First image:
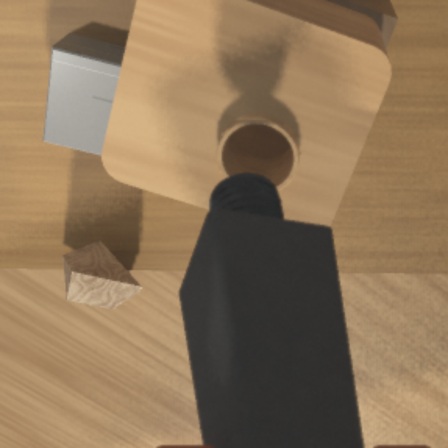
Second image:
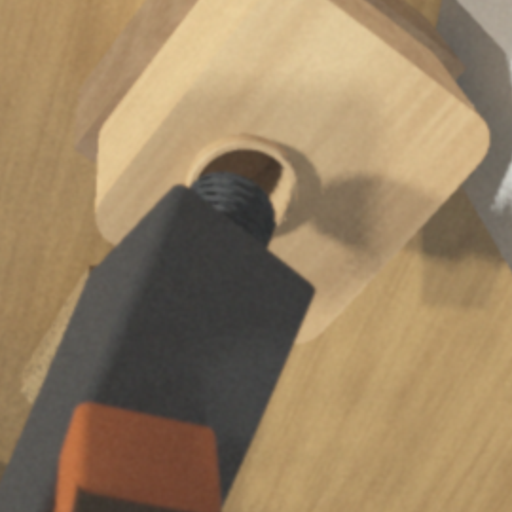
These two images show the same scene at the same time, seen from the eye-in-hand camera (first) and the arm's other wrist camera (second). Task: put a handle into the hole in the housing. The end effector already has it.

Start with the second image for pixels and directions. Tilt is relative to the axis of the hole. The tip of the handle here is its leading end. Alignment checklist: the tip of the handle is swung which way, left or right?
right
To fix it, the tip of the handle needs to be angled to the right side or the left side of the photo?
It needs to be angled to the left side.
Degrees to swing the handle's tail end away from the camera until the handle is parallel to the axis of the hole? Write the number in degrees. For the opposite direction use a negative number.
-1
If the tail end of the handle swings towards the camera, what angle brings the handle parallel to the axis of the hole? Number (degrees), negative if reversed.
1
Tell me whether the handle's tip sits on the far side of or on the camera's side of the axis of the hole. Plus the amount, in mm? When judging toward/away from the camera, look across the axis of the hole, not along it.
camera's side, 4 mm
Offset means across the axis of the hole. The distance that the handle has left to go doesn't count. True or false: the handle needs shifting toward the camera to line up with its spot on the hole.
False
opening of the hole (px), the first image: [257, 158]
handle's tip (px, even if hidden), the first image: [244, 198]
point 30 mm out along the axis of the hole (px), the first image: [246, 217]
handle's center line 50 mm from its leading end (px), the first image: [273, 387]
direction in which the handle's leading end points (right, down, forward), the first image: [-0.17, -0.69, 0.70]
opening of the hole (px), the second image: [242, 192]
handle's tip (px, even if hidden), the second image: [229, 211]
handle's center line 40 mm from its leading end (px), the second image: [158, 377]
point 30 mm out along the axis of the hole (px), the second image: [263, 289]
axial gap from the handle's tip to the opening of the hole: 12 mm
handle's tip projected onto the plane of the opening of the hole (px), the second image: [222, 175]
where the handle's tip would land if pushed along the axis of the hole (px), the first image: [249, 175]
